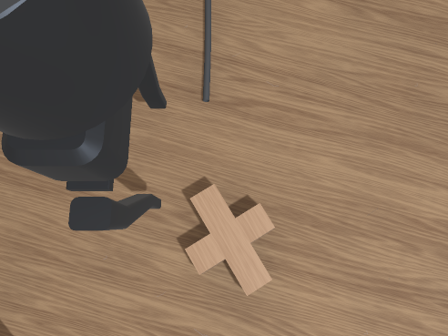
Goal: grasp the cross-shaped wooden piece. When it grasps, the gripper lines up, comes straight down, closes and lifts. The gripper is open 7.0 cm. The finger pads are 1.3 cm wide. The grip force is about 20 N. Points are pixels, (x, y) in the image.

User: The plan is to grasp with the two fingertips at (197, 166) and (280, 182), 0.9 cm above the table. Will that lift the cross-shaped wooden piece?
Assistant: No
